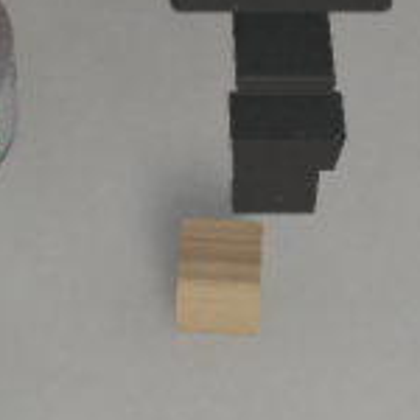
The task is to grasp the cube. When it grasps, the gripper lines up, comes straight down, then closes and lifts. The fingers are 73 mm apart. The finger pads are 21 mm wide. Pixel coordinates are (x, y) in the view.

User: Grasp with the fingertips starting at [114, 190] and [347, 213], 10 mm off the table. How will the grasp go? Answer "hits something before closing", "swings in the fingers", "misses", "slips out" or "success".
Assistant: misses
